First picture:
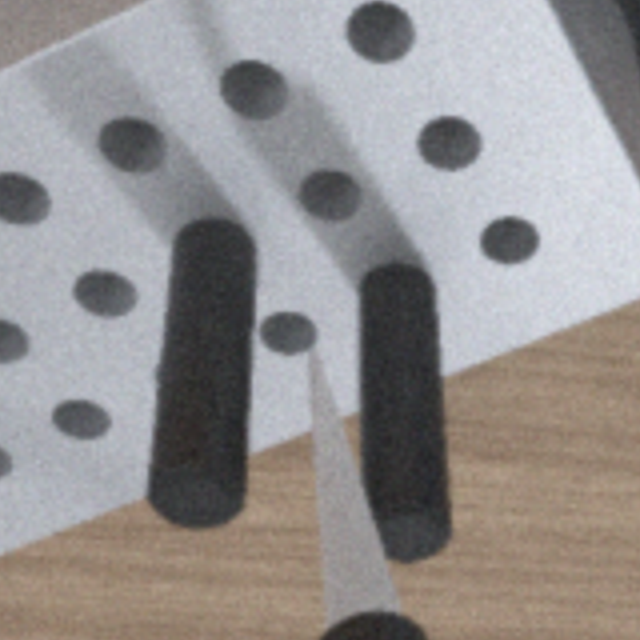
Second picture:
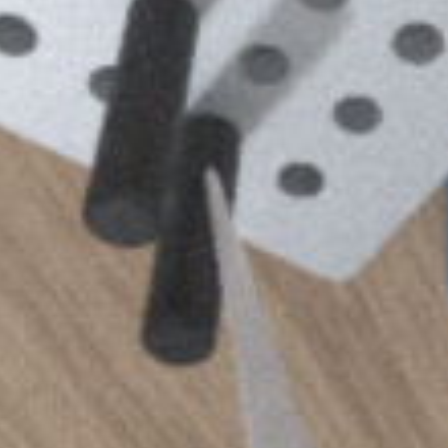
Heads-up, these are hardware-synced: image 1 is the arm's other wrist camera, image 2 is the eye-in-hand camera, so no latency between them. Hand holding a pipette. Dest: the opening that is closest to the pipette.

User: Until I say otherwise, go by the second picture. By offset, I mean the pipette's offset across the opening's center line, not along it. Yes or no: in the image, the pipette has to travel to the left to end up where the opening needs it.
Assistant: No
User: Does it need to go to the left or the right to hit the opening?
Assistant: right
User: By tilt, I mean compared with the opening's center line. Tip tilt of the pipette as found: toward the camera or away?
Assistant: As found, the tip is tilted 3° away from the camera.
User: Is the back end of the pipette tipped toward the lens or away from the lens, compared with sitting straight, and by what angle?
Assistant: Toward the lens, 3°
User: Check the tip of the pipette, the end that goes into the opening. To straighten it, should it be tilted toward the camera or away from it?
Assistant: Toward the camera
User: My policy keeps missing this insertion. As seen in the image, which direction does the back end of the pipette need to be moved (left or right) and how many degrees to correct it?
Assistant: Left, 15 degrees
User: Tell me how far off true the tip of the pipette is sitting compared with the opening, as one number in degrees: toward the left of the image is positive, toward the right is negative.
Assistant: 15°
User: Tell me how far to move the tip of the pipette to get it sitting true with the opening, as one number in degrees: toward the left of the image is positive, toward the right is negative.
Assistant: -15°
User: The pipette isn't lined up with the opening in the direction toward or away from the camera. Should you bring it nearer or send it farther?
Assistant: Nearer
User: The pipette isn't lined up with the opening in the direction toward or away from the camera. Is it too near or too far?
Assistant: Too far
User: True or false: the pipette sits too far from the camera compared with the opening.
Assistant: True
